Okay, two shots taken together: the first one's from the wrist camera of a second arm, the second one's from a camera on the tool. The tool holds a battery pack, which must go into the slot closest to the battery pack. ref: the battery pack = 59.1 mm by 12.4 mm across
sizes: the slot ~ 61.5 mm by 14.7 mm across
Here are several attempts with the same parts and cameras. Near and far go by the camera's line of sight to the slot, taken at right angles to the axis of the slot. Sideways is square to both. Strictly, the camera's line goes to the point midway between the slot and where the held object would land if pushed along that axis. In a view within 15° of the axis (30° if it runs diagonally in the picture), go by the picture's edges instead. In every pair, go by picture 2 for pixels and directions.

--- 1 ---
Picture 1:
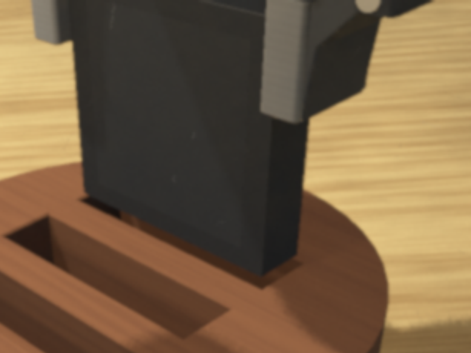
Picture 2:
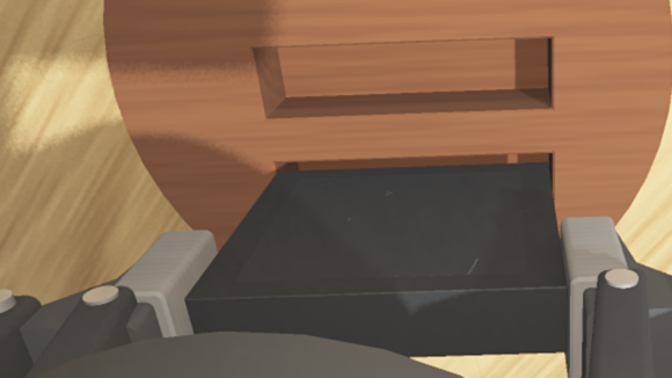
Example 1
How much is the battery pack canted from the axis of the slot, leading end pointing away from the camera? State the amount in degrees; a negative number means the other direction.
0
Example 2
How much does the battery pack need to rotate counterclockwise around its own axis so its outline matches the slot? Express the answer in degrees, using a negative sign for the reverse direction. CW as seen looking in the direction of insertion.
0
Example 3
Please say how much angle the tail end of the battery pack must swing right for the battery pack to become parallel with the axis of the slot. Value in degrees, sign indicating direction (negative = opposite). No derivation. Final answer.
0
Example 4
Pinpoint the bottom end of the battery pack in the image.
(415, 192)
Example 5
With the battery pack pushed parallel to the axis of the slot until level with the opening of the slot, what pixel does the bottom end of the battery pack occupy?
(416, 189)

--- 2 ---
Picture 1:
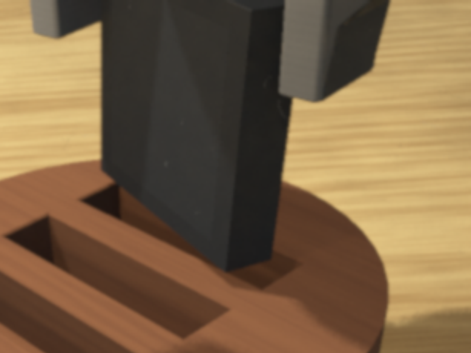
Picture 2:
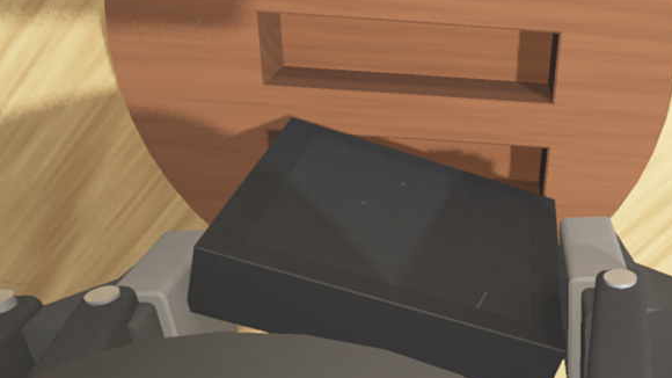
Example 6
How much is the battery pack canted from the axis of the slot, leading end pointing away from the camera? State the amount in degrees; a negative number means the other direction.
-4
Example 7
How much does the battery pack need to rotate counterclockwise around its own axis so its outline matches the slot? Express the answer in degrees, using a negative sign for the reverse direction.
15
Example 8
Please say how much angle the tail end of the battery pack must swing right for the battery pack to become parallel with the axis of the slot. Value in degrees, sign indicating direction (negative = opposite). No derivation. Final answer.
0
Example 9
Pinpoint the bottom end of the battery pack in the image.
(419, 183)
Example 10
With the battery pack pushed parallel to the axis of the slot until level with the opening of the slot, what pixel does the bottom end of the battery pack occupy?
(421, 178)

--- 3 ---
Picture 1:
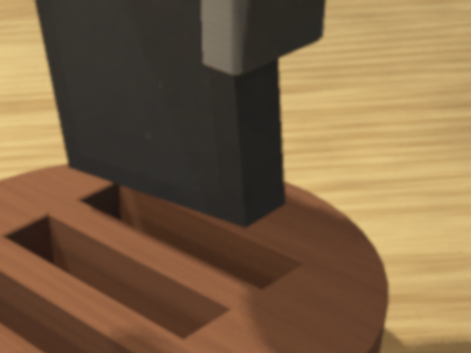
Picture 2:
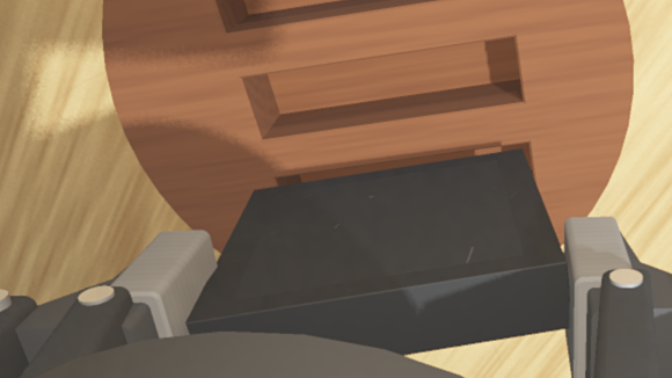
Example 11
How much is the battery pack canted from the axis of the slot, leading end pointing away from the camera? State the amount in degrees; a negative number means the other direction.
5
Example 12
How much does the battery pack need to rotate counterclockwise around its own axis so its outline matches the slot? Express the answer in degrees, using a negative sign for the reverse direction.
1
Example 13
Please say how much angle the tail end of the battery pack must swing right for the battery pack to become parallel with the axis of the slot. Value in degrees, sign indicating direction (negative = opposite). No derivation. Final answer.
-4
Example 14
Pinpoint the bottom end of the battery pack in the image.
(394, 194)
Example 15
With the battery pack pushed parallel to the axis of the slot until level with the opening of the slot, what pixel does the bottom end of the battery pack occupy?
(401, 169)

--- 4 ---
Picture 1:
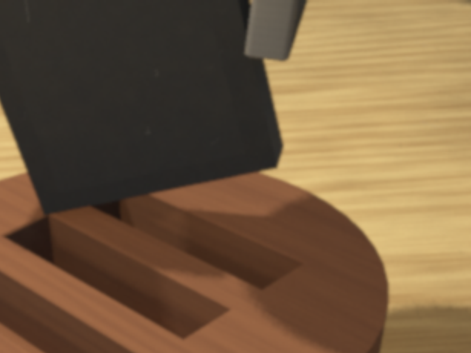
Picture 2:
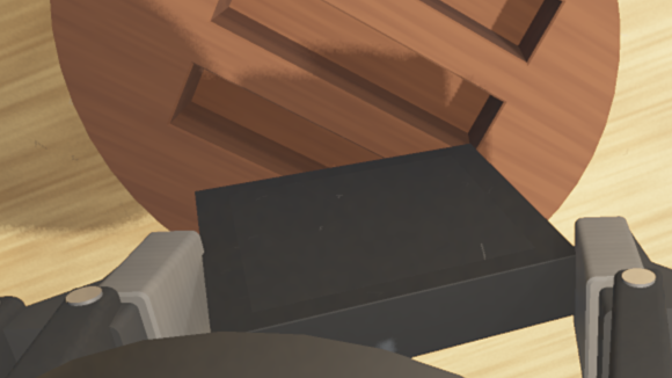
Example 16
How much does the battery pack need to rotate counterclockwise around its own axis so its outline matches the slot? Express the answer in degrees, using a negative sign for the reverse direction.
-32
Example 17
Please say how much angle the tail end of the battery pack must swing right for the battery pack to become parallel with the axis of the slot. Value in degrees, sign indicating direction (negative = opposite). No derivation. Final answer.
-16
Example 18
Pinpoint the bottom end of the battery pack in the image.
(344, 191)
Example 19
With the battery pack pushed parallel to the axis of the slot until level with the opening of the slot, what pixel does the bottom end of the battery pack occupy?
(347, 175)
